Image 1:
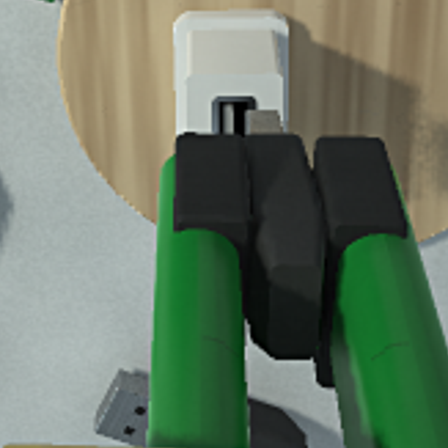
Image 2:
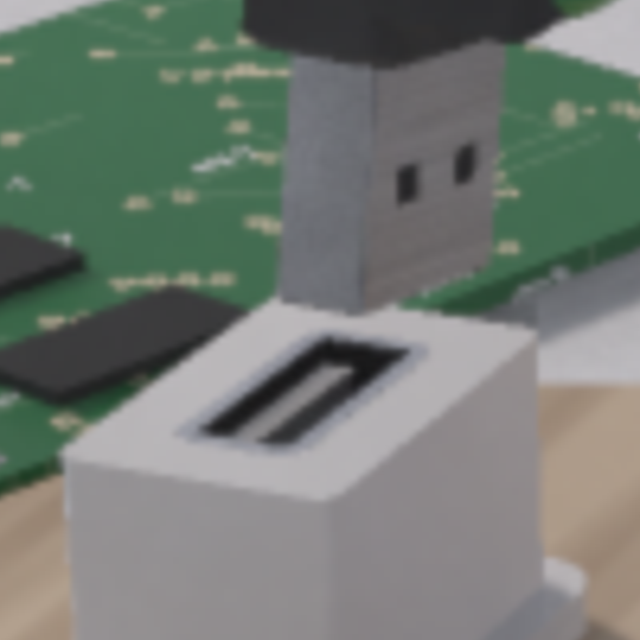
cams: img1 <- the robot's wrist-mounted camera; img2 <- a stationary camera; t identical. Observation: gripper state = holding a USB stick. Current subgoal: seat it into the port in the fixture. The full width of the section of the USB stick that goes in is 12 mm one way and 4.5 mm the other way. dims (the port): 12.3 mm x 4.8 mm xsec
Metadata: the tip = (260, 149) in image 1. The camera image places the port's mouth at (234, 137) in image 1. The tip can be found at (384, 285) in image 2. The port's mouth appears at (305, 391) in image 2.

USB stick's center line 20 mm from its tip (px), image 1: (276, 224)
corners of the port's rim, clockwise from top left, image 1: (217, 101), (251, 100), (251, 172), (218, 172)
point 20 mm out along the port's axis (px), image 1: (240, 228)
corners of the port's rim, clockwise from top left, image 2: (192, 433), (322, 336), (415, 351), (287, 449)
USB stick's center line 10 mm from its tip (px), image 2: (399, 74)
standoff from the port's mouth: 5.2 mm
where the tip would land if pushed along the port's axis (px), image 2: (389, 390)
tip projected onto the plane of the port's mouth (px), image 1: (258, 128)
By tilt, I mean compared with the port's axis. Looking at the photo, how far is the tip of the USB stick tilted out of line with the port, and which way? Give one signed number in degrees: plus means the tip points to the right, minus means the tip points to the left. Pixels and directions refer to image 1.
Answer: -2.5°
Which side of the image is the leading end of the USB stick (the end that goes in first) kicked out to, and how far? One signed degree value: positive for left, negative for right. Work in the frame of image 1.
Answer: 2.5°
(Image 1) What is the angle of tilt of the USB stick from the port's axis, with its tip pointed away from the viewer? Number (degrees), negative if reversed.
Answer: +8.8
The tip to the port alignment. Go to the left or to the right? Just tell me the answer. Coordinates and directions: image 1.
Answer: left
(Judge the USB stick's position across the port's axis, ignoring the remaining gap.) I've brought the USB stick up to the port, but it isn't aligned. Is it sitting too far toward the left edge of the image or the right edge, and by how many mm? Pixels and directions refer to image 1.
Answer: The right edge, 3.5 mm
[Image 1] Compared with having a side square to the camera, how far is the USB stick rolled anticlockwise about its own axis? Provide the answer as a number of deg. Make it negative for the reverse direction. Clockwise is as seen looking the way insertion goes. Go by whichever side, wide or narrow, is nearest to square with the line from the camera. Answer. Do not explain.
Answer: -12.6
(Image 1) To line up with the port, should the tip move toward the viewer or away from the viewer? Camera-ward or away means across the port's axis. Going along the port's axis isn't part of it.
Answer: away
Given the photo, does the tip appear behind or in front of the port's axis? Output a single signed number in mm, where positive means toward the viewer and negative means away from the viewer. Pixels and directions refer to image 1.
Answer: +1.3
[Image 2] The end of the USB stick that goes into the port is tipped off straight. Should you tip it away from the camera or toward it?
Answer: away
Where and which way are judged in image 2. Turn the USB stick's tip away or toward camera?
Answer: away
